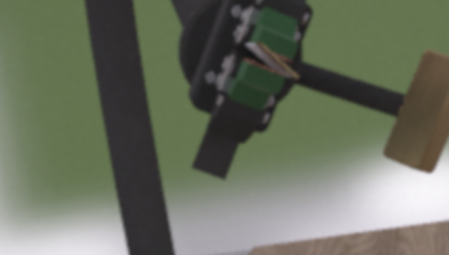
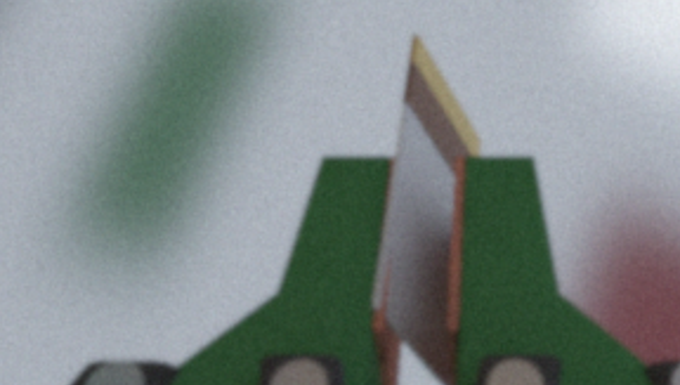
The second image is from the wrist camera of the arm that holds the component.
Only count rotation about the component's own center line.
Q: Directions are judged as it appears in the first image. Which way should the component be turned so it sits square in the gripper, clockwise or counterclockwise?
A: counterclockwise
